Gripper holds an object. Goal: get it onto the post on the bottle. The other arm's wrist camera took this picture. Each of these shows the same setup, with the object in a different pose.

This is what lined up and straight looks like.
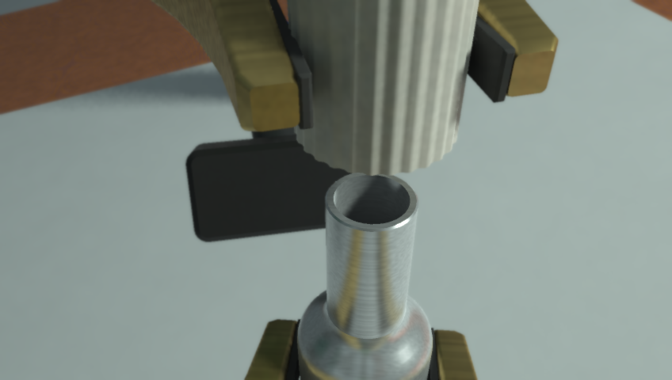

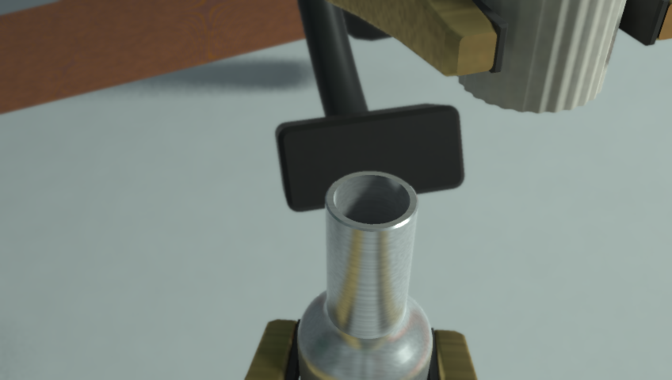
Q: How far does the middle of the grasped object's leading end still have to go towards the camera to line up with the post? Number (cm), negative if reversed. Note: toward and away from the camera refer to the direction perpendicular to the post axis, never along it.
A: 1.58
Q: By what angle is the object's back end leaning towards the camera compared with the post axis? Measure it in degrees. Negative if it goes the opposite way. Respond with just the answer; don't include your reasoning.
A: 1
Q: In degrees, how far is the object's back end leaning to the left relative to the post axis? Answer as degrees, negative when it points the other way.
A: 3
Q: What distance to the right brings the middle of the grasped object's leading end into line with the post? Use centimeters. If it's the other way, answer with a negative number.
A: -1.53

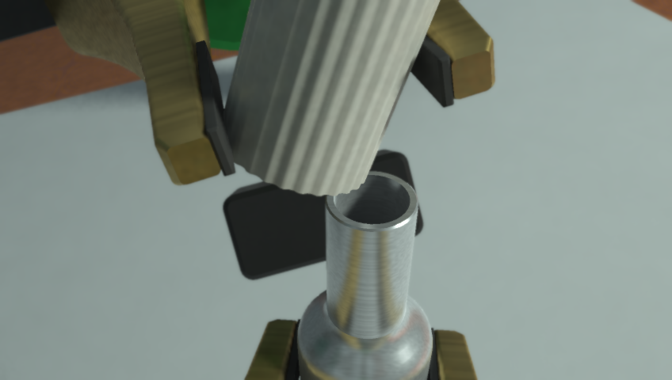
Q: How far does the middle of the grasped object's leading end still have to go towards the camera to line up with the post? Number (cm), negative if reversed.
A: 0.12
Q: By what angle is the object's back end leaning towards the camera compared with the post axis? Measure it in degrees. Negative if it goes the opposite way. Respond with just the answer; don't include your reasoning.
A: -8
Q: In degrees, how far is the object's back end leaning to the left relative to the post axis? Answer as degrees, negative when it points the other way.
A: -18
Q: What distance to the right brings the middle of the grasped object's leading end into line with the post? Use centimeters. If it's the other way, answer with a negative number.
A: 0.85

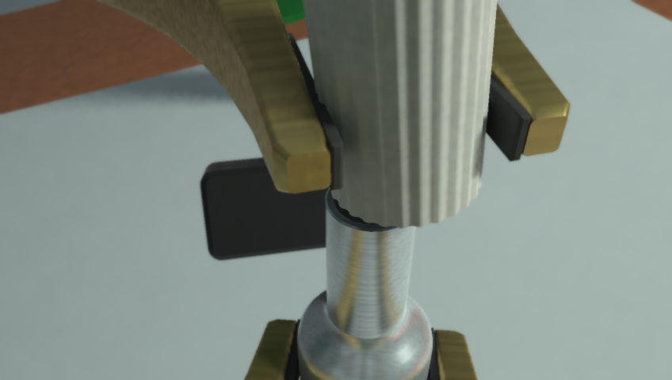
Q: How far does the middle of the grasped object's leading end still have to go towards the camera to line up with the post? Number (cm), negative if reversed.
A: 0.04
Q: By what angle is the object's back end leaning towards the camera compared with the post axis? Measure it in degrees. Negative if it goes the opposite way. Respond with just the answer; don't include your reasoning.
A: 2
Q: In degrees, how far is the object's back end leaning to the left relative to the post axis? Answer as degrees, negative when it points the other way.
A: 5
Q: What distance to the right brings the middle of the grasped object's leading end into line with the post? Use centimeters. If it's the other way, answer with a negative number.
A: -0.33

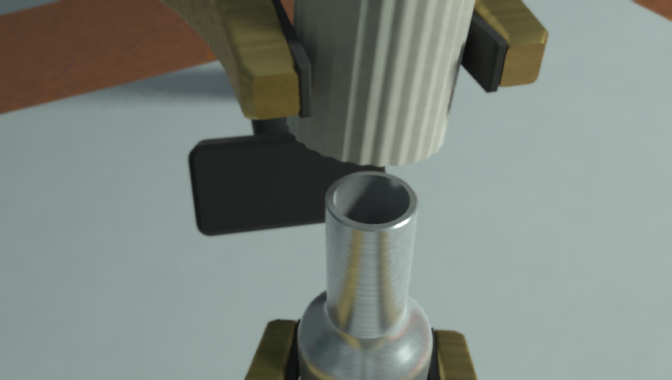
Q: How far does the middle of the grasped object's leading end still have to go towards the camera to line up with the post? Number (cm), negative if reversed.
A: 0.16
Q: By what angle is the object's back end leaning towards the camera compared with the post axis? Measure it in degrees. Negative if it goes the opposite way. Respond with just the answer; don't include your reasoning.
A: -7
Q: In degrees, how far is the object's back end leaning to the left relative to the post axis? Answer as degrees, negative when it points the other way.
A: -5
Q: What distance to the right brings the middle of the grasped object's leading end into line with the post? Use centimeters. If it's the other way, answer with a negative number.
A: 0.11

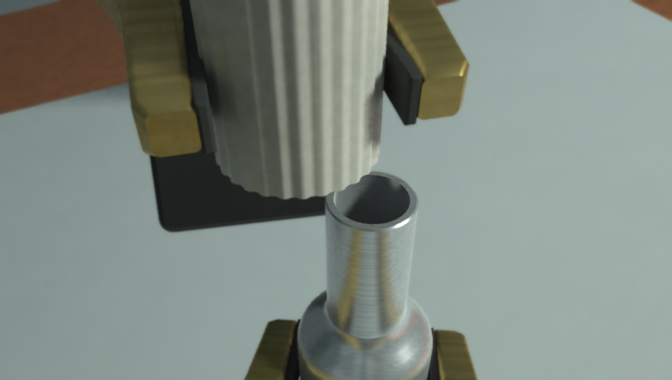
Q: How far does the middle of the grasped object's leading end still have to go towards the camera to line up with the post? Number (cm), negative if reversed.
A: -0.17
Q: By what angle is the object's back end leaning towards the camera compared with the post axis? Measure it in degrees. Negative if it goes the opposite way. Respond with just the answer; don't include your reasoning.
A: 0
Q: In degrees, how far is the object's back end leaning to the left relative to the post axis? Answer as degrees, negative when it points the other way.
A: 0
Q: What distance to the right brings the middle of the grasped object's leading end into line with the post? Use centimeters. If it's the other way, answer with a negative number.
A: 0.78

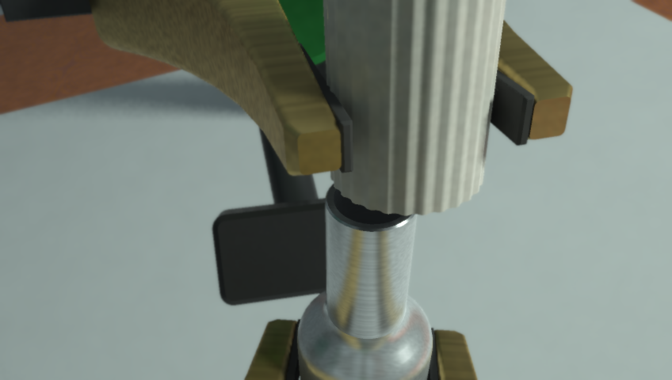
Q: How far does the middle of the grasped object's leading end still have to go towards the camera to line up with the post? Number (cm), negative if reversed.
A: 0.09
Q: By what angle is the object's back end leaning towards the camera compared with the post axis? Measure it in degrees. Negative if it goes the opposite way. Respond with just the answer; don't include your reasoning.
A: -6
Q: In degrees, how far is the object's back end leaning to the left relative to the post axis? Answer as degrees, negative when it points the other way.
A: 2
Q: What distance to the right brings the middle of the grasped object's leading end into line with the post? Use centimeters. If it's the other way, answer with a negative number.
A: -0.35
